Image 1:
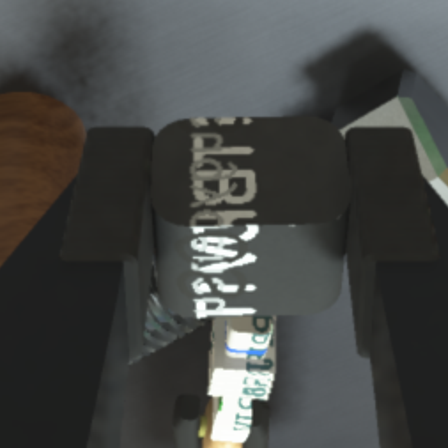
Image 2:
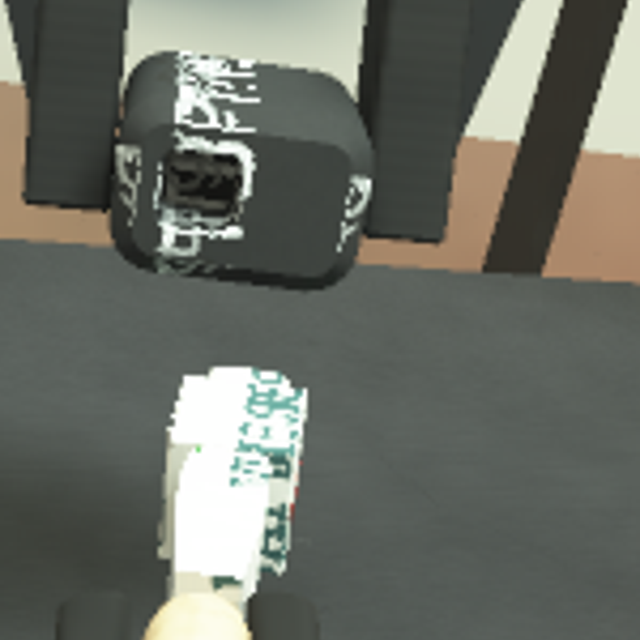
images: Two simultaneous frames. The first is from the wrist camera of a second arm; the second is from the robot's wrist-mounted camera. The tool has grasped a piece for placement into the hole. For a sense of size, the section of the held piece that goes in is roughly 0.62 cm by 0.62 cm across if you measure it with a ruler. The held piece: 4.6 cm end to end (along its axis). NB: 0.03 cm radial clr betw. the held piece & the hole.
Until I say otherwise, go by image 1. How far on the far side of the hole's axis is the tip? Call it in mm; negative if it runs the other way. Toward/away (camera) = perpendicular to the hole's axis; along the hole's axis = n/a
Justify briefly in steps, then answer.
Image 1: tip at [251, 315], hole at [218, 272]
Image 2: tip at [246, 403], hole at [199, 192]
Let g be the gap along the axis, d the offset away from image 1's camera, and s the offset to the right in image 1
s ≈ 4.4 mm
In image 1 it looks 6.2 mm out along the axis: 0.58 g - 0.81 d + 0.02 s = 6.2
In image 2 it looks 16.4 mm out along the axis: 0.28 g + 0.95 d + 0.16 s = 16.4
Solving: g = 23.8 mm, d = 9.5 mm
Answer: 9.5
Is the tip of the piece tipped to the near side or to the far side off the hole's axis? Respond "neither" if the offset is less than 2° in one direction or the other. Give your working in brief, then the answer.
Tip at [251, 315]
30 mm back along its center line: [228, 406]
If it were straight, that would be at [249, 420]
The difference has a component of 13.3 px to the far side
At about 5.59 px/mm, that's 13.3 / 5.59 = 2.4 mm
Its back end leans asin(2.4 / 30) = 5° that way, so its tip points to the near side
Answer: near side
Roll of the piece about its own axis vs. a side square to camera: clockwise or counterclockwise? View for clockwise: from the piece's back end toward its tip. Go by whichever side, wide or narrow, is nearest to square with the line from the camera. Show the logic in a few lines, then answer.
Across its tip, its midline runs from [230, 313] to [272, 316]
Square to the camera, that would run from [230, 309] to [272, 320]
So it's rolled about 11° clockwise
Answer: clockwise
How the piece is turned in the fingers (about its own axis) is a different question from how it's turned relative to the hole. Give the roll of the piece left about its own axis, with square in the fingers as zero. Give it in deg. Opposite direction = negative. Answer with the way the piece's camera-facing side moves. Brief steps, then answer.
Across its tip, its midline runs from [230, 313] to [272, 316]
Square in the fingers, that would run from [230, 311] to [272, 318]
So it's rolled about 5° right
Answer: -5
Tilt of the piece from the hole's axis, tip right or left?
right
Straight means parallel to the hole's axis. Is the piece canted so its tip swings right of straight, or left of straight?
Right
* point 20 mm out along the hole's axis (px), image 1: [220, 359]
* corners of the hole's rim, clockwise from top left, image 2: [166, 149], [244, 159], [232, 234], [156, 224]
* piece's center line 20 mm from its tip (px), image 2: [221, 533]
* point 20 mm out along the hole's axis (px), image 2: [203, 264]
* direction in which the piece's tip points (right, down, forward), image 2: [0.11, -0.50, 0.86]
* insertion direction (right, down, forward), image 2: [-0.01, -0.44, 0.90]
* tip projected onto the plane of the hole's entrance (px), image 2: [236, 301]
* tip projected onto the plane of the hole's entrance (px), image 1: [253, 212]
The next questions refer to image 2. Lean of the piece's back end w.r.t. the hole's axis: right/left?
left
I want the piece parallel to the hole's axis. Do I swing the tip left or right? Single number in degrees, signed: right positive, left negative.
-7
